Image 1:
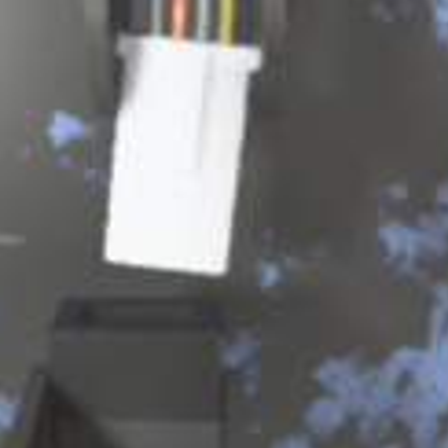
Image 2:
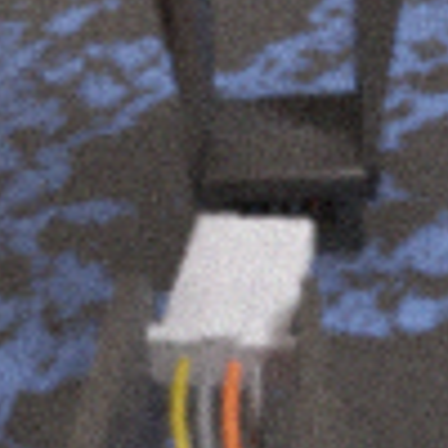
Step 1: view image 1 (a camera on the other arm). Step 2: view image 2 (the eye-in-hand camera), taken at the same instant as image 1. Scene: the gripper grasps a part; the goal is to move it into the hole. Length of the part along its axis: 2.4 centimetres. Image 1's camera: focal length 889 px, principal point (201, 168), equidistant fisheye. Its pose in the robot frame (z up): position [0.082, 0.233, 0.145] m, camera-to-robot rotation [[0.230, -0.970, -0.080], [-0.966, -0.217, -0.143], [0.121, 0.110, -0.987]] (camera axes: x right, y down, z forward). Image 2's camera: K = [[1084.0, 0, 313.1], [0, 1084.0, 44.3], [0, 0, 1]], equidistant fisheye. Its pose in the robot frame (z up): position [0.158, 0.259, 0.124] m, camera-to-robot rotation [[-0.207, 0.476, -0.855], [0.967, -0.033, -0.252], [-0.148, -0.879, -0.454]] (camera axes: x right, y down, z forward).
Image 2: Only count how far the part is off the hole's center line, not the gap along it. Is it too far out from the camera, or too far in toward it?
Too far in toward the camera, 1 mm.
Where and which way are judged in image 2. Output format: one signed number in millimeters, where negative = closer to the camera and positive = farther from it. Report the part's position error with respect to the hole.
-1
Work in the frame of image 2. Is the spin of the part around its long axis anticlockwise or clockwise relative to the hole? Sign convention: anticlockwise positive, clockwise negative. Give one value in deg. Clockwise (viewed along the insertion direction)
-2
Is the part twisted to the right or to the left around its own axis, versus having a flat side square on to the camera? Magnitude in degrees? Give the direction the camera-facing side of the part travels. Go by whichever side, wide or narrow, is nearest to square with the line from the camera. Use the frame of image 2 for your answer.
Left, 14°
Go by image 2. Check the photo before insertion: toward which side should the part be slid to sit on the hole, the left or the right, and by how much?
The right, 3 mm
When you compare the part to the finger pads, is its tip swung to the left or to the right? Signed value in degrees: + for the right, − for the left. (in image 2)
6
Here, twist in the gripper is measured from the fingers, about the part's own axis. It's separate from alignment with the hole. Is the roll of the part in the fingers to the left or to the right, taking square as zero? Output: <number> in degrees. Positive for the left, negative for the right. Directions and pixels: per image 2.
0
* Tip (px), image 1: (166, 261)
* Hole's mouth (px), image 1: (138, 314)
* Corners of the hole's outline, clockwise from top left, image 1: (84, 305), (196, 306), (195, 322), (78, 321)
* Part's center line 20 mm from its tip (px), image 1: (185, 82)
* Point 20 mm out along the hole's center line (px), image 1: (135, 142)
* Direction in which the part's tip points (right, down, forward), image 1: [-0.11, 0.97, 0.21]
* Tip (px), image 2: (255, 236)
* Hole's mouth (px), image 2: (285, 216)
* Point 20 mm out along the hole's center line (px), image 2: (284, 312)
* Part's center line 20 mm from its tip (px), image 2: (228, 338)
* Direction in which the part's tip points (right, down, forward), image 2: [0.09, -0.36, 0.93]
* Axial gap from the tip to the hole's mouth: 7 mm
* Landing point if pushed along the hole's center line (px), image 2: (257, 206)
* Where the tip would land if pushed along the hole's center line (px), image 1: (167, 319)
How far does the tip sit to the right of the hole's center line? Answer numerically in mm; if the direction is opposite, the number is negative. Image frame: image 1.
3
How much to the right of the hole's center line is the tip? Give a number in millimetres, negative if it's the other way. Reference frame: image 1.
3
